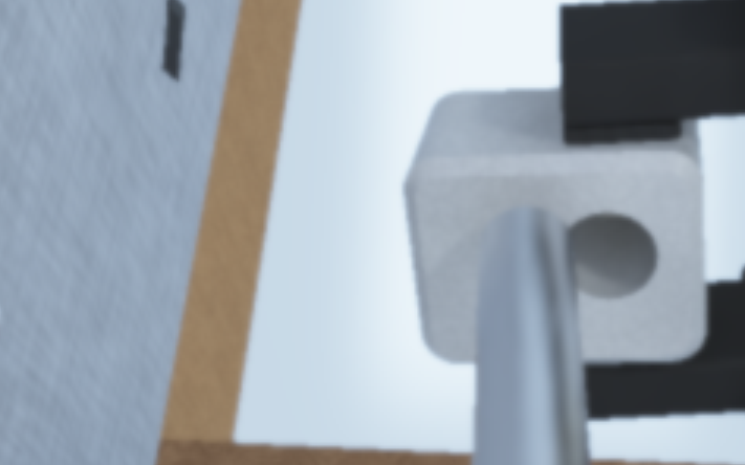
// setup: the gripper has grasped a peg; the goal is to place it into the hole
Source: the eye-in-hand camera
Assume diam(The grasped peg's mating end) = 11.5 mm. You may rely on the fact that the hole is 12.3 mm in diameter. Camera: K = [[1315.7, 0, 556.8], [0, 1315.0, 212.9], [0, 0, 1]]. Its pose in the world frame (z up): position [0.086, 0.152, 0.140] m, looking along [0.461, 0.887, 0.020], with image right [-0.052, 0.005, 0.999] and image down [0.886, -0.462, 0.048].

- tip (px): (526, 246)
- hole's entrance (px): (608, 256)
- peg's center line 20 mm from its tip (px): (528, 349)
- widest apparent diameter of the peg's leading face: 95 px
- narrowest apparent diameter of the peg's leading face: 78 px
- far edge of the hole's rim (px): (602, 298)
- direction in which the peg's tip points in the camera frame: [-0.03, -0.53, 0.85]
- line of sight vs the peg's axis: 34 degrees
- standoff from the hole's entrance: 3.4 mm
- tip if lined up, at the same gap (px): (607, 270)
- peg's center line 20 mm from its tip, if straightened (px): (510, 336)
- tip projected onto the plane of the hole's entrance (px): (528, 233)
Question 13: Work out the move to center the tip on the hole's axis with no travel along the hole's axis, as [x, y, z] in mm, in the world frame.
[2.4, -0.6, 9.9]
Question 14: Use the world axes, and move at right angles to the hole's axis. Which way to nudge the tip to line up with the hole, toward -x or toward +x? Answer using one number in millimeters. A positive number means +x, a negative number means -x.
2.4
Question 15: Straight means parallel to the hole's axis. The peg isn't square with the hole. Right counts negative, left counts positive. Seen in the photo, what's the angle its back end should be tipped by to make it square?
6°
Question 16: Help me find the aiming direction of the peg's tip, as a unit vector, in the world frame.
[-0.08, 1.00, -0.04]
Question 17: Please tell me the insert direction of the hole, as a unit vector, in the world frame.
[0.00, 1.00, 0.06]
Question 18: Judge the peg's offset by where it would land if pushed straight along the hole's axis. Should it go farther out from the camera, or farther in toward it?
Farther out from the camera, 2.0 mm.
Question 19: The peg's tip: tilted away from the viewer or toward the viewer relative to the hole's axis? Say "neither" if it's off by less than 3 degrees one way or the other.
toward
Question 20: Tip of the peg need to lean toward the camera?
No
